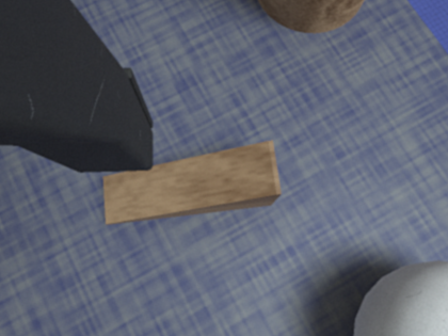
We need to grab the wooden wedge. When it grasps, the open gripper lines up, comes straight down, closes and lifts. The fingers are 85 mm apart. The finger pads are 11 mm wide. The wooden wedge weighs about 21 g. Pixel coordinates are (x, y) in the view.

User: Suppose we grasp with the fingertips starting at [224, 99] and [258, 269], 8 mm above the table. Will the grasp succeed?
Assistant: Yes
